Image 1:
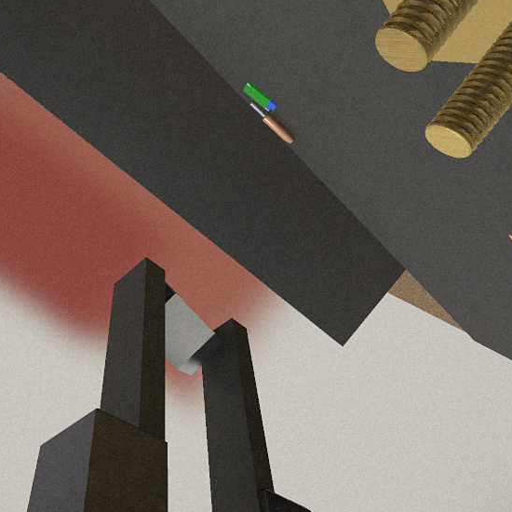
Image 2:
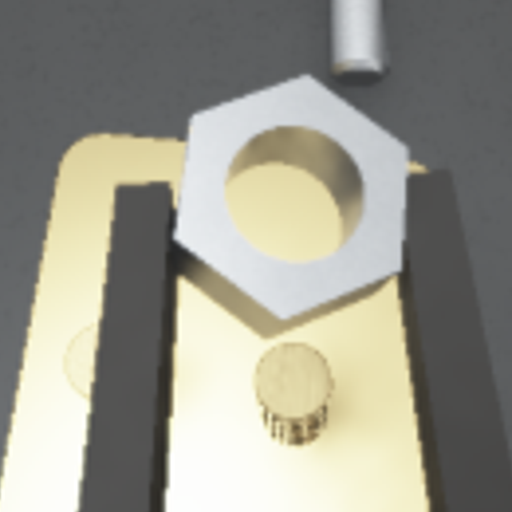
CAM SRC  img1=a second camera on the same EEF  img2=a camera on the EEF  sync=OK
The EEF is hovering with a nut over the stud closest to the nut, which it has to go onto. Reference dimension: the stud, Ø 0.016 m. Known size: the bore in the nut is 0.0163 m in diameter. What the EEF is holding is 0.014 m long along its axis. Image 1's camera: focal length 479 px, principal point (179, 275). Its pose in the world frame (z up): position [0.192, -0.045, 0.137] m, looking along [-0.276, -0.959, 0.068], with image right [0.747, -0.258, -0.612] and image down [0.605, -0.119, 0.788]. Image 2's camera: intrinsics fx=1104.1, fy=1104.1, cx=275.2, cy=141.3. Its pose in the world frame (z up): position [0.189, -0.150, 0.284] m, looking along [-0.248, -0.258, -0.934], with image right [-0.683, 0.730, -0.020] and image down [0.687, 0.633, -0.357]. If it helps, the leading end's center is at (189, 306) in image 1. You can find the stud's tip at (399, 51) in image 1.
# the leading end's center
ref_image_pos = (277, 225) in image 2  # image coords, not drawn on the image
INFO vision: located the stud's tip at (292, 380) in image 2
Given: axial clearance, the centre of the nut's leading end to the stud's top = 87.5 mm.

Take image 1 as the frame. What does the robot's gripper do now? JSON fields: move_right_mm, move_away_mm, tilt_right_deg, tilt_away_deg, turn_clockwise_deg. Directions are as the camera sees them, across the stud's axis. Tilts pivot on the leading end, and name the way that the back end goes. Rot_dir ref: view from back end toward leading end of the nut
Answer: {"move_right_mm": 2.1, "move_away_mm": -5.6, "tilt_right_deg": 8, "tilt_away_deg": 6, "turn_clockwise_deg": 0}
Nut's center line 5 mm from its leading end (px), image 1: (177, 318)
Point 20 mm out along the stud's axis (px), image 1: (350, 113)
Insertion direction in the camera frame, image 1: [0.61, -0.79, -0.07]
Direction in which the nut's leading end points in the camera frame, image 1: [0.72, -0.69, 0.03]
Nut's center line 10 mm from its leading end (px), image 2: (290, 201)
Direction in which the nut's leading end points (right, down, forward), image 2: [-0.15, 0.35, 0.93]
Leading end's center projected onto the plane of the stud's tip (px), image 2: (285, 350)
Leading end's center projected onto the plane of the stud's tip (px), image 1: (385, 56)
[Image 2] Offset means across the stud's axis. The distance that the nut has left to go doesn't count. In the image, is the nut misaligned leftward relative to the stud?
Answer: Yes
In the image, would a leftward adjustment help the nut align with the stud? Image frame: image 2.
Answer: No
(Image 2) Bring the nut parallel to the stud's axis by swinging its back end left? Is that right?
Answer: Yes
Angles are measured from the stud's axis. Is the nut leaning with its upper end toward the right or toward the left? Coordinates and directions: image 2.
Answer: Its upper end is leaning toward the right.
